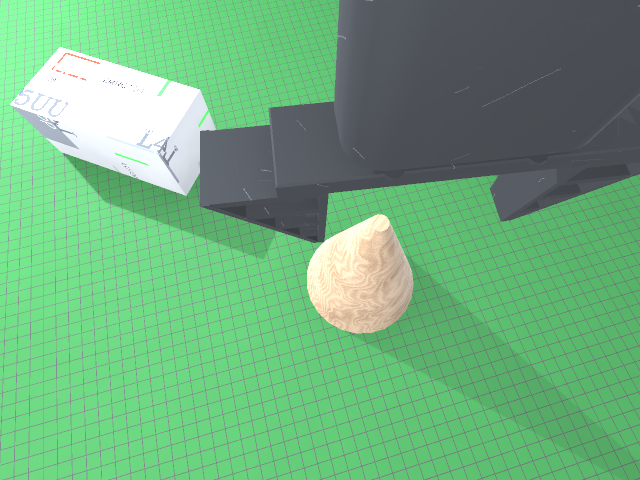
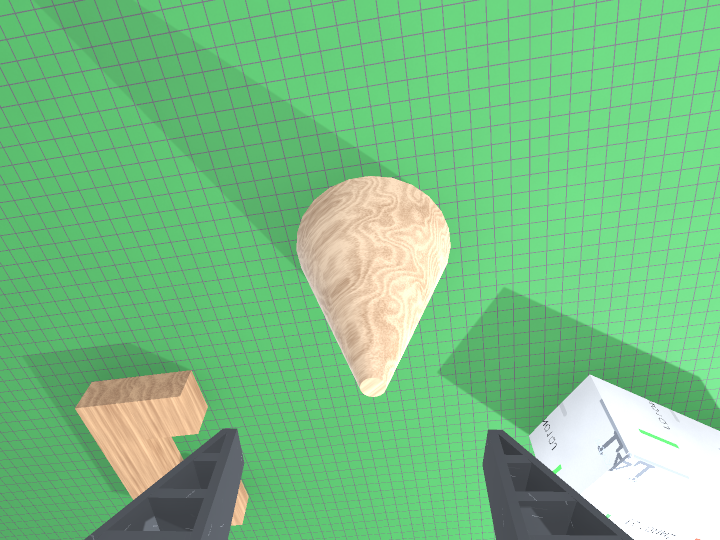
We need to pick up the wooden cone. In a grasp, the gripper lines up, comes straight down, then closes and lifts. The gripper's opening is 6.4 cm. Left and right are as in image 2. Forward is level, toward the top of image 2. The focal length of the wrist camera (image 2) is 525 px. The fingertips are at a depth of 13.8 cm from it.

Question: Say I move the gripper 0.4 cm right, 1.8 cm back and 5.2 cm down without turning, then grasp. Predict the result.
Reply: It's held firmly, and lifts cleanly.

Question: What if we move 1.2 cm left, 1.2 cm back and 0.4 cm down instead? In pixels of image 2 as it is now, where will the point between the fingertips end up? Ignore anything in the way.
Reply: (320, 465)

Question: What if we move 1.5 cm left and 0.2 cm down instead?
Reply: (306, 438)
